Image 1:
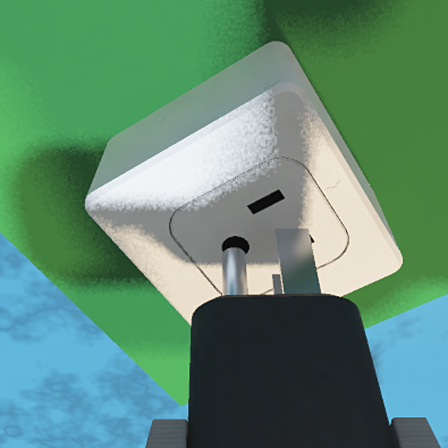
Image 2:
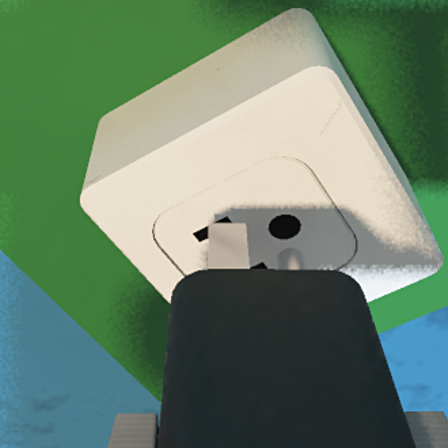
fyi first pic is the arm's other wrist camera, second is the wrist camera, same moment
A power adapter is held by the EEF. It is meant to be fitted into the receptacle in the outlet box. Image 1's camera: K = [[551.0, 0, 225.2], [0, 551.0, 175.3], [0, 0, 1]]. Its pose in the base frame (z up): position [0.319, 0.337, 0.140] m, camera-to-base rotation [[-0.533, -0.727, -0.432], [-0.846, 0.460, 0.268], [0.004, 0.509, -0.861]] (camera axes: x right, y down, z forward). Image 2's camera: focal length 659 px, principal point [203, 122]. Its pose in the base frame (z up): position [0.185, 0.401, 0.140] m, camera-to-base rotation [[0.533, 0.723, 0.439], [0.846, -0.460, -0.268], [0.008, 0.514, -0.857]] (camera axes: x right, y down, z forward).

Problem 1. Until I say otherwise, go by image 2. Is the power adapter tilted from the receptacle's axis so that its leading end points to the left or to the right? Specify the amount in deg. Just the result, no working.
0°

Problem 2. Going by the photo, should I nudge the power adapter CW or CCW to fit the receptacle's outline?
Nudge it 32° CCW.

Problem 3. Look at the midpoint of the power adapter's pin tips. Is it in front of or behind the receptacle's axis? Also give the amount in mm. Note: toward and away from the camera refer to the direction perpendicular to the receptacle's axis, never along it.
in front, 1 mm

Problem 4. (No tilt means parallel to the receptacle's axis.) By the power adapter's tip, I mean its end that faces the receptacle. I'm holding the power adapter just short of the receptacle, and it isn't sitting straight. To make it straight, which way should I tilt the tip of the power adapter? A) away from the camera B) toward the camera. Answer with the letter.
B

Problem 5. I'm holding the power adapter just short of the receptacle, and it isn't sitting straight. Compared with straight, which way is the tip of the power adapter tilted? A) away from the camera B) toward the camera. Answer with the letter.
A

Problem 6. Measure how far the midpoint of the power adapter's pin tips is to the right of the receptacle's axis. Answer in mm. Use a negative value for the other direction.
0
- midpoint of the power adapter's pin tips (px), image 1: [263, 253]
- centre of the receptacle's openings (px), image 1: [259, 235]
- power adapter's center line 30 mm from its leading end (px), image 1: [278, 394]
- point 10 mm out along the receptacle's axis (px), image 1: [262, 266]
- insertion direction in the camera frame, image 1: [0.00, -0.51, 0.86]
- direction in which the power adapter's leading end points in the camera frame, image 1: [-0.02, -0.62, 0.79]
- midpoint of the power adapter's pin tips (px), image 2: [256, 257]
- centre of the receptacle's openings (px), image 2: [256, 240]
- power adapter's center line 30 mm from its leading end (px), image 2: [270, 391]
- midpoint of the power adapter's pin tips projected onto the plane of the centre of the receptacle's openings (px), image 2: [254, 237]
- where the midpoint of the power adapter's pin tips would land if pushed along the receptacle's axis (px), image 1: [261, 237]
